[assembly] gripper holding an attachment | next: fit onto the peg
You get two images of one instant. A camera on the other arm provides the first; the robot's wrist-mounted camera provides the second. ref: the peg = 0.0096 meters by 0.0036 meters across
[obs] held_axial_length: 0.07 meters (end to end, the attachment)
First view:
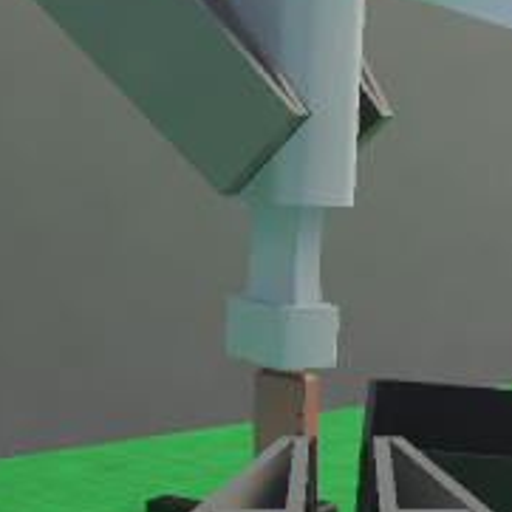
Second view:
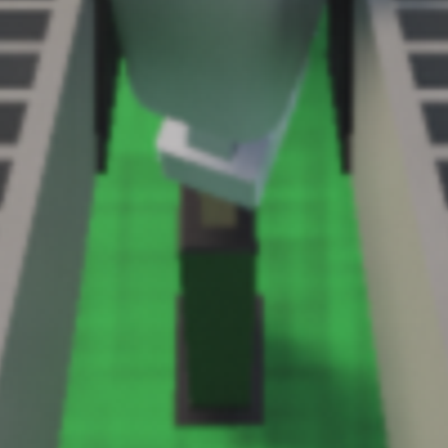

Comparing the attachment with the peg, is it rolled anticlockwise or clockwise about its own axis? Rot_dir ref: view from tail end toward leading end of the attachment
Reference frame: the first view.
Clockwise
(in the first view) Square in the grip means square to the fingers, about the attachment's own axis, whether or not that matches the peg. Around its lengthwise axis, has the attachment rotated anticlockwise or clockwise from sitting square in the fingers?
Clockwise
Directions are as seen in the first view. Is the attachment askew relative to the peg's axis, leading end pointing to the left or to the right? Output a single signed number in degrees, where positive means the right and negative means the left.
-1
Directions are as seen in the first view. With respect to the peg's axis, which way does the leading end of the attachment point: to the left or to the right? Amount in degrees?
Left, 1°
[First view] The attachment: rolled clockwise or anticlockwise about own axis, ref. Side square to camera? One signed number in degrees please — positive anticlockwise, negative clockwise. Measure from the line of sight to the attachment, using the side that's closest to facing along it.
34
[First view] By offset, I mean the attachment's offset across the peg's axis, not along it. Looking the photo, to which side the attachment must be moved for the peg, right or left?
Right
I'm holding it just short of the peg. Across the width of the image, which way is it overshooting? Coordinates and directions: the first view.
To the left.
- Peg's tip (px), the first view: [286, 370]
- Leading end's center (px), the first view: [279, 361]
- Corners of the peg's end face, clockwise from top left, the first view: [262, 367], [269, 366], [310, 373], [304, 374]
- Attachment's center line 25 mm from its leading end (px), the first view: [287, 197]
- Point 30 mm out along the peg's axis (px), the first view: [292, 175]
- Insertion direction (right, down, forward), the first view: [-0.03, 0.99, 0.17]
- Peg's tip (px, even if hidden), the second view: [217, 124]
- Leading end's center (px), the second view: [236, 119]
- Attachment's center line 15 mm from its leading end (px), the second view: [232, 67]
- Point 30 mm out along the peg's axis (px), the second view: [216, 14]
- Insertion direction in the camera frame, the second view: [0.00, 0.50, 0.86]
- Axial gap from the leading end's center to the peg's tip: 1.7 mm
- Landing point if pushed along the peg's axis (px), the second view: [236, 125]
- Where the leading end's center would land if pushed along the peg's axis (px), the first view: [279, 372]
